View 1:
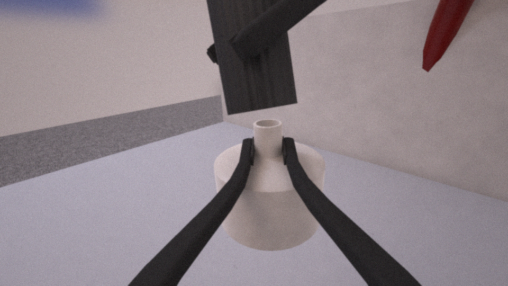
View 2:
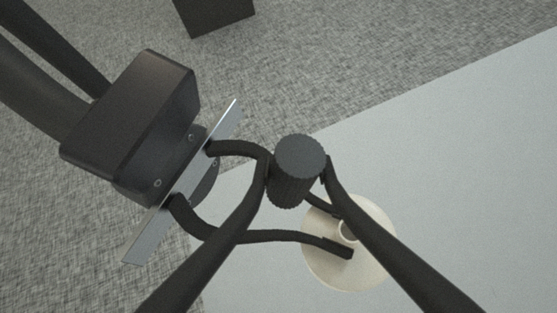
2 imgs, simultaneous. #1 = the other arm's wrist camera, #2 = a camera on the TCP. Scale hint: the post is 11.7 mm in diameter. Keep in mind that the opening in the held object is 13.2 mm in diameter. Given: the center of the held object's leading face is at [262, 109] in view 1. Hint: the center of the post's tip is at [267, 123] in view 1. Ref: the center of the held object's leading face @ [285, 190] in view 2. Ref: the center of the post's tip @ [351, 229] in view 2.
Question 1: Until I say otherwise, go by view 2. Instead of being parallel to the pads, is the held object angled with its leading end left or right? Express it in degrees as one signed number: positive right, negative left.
-13
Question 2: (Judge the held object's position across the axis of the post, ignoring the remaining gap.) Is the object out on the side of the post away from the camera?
Yes
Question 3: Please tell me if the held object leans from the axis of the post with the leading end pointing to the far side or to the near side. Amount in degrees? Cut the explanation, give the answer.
Near side, 3°
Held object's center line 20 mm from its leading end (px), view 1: [248, 25]
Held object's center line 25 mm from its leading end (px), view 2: [297, 161]
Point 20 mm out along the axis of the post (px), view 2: [358, 217]
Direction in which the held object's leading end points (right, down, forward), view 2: [-0.14, 0.51, 0.85]
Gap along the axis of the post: 13.4 mm
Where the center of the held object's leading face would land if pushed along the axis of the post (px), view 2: [288, 200]
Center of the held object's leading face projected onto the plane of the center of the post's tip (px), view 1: [263, 157]
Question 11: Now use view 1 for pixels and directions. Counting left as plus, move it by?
-1.6 mm
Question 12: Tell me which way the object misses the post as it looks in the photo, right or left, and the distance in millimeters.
Left, 1.6 millimeters
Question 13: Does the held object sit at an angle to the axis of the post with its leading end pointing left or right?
Right
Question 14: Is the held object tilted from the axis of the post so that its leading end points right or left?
Right
